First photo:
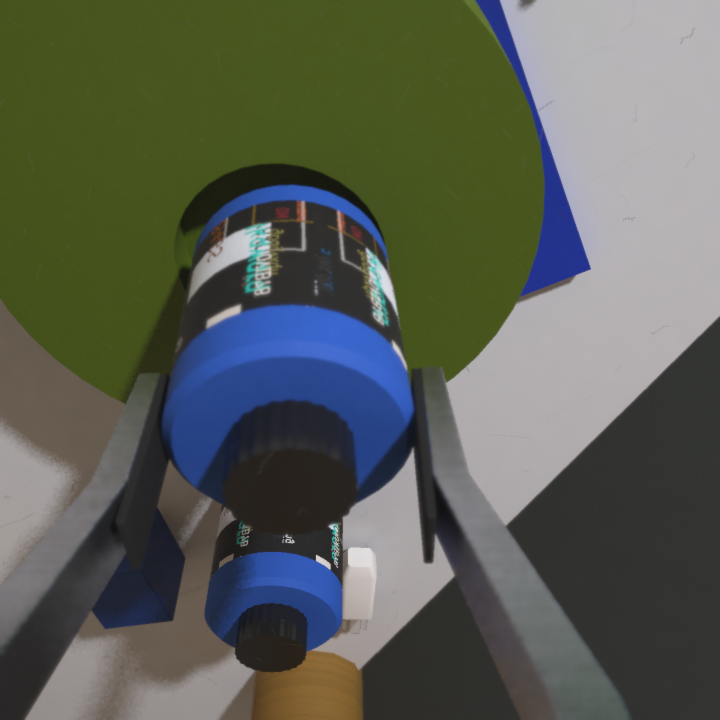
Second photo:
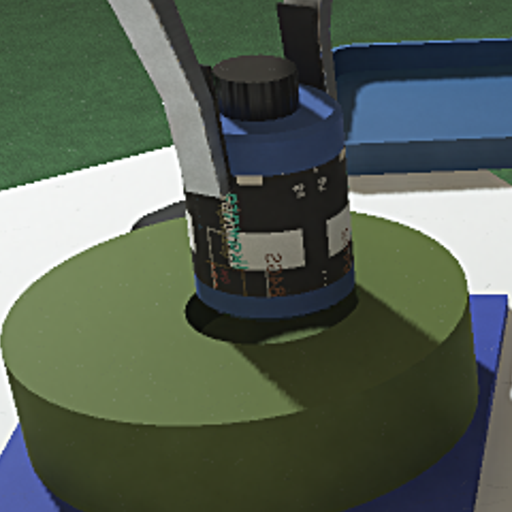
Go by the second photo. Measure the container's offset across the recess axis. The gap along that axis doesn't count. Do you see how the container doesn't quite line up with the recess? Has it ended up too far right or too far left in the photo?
It's ended up too far right.
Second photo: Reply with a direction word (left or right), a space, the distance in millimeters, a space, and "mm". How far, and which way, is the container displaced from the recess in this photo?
right 1.8 mm
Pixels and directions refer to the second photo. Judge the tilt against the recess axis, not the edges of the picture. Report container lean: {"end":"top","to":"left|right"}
{"end":"top","to":"right"}
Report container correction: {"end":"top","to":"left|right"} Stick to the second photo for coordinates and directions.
{"end":"top","to":"left"}
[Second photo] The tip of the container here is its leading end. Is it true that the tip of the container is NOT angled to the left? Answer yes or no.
no
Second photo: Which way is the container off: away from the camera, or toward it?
away
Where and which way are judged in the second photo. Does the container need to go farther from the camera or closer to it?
Closer to the camera, by 2.3 mm.
